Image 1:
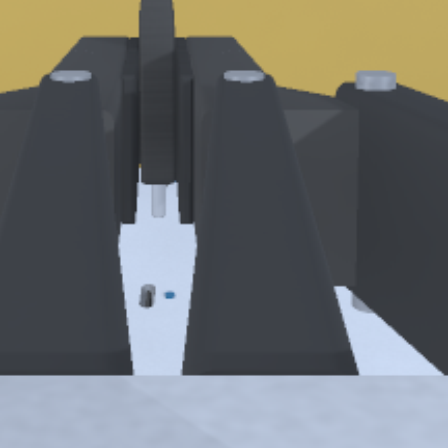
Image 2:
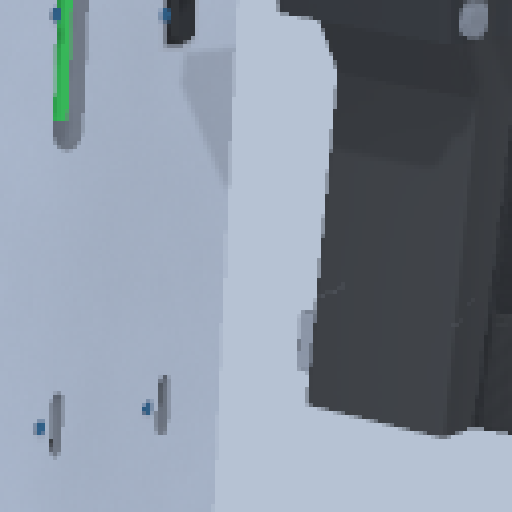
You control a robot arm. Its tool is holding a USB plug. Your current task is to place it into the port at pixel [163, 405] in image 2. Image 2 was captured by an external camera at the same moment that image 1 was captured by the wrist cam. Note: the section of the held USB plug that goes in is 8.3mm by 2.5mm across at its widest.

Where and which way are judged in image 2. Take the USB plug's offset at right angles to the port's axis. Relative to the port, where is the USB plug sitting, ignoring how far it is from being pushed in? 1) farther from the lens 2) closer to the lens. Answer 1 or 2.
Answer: 2
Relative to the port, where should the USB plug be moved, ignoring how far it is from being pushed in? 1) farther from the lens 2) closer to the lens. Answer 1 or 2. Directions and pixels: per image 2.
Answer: 1
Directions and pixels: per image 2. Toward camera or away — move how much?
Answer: 4.6 mm away from the camera.
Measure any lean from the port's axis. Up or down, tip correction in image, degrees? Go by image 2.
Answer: Down 3°
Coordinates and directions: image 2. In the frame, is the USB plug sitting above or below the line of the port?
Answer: Above
